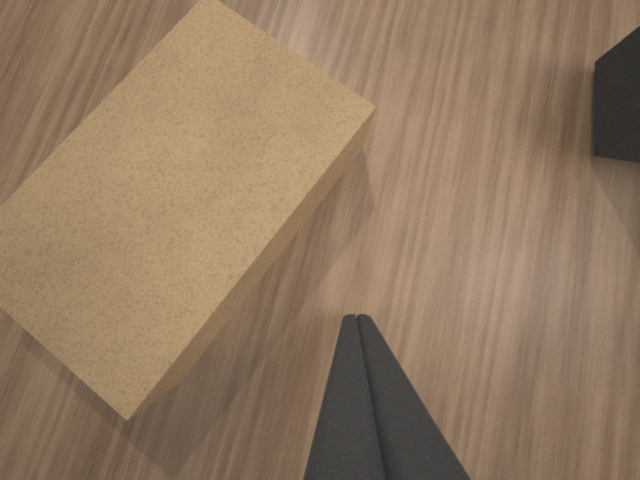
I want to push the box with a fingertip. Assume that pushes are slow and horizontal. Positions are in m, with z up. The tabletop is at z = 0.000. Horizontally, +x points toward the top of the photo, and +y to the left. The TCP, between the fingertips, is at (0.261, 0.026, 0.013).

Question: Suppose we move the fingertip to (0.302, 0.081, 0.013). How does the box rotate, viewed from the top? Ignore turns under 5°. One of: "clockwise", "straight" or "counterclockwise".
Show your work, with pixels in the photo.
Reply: The push goes from (356, 317) to (222, 217).
In the photo, it goes mostly left.
The center of mass is at (192, 194).
The push's line passes through the center of mass.
Pushing left, through the center of mass, slides it with almost no turn.
Answer: straight

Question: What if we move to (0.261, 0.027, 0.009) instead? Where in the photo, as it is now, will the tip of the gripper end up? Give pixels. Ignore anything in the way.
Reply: (350, 316)

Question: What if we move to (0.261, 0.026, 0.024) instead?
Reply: (360, 321)
